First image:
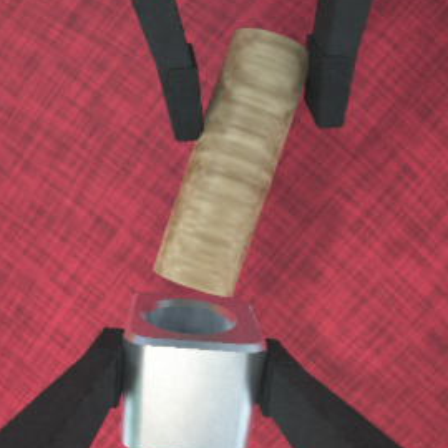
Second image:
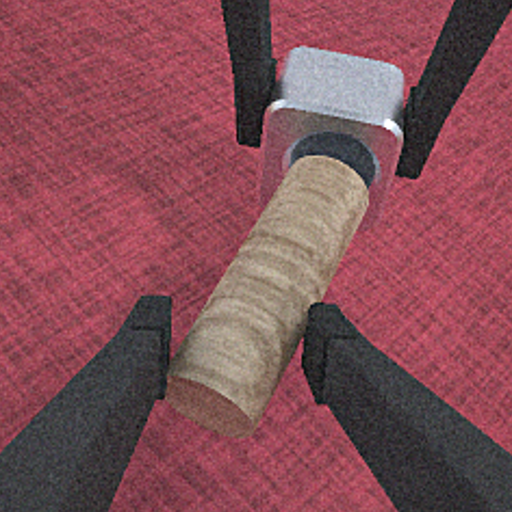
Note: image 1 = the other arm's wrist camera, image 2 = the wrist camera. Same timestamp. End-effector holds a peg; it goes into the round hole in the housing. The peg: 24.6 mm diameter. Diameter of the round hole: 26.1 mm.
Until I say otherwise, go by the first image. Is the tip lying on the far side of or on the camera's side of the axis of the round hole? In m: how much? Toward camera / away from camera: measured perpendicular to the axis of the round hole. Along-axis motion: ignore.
camera's side, 0.0021 m
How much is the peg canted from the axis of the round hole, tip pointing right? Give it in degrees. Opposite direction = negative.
-12.9
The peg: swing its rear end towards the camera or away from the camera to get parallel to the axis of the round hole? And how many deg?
towards, 9.4°
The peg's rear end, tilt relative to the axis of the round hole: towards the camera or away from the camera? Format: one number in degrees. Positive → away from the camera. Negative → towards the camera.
9.4
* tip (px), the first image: (192, 282)
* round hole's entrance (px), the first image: (188, 315)
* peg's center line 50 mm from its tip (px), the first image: (246, 122)
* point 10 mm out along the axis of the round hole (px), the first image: (191, 284)
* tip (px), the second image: (328, 189)
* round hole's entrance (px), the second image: (331, 171)
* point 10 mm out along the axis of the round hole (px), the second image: (327, 192)
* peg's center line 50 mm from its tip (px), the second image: (253, 323)
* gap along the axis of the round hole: 0.0112 m
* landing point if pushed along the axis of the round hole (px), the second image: (332, 166)
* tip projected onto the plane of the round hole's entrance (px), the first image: (189, 317)
